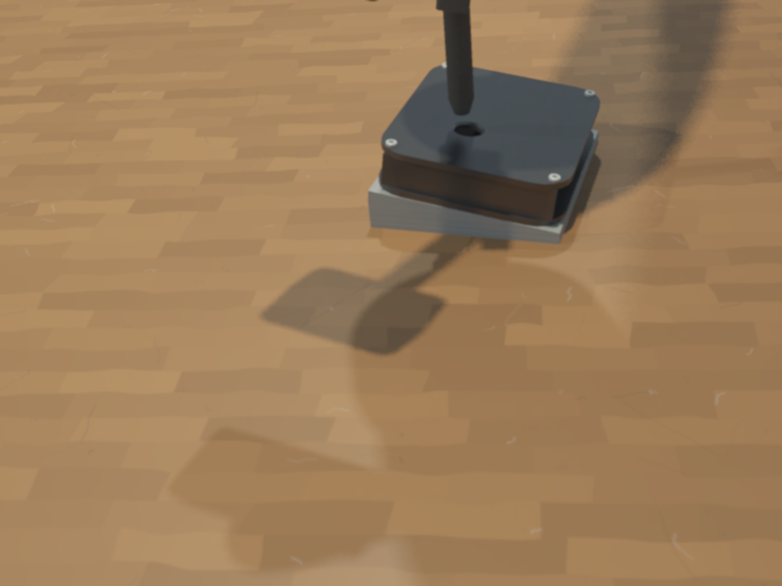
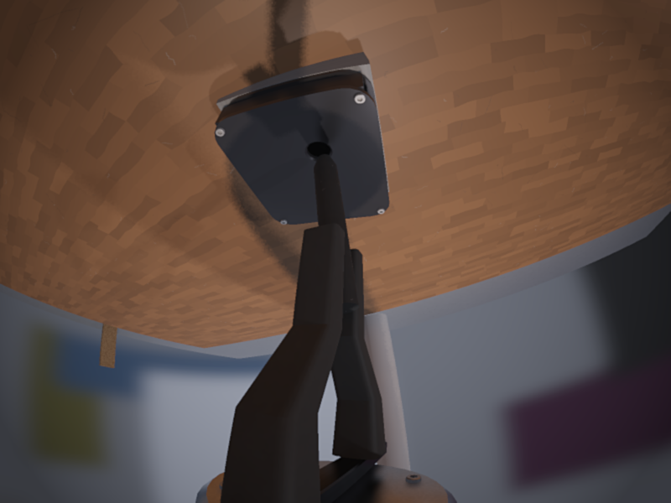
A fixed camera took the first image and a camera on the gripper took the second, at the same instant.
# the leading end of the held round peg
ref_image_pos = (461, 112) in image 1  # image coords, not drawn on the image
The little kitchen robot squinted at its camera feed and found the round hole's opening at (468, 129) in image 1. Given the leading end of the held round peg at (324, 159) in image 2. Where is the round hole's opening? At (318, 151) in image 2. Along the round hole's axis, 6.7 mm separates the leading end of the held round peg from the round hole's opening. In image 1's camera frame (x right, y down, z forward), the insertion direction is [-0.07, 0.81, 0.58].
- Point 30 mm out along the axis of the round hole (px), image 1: (477, 54)
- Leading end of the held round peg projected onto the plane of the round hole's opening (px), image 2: (325, 149)

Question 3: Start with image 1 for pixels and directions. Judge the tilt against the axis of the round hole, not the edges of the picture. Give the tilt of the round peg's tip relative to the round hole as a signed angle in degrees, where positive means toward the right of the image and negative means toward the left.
+9°
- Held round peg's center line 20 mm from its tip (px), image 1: (459, 62)
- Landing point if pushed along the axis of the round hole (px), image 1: (460, 128)
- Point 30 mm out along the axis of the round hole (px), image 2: (313, 204)
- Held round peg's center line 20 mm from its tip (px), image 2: (328, 192)

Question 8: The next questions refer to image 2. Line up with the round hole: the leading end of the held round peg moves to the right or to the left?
Left
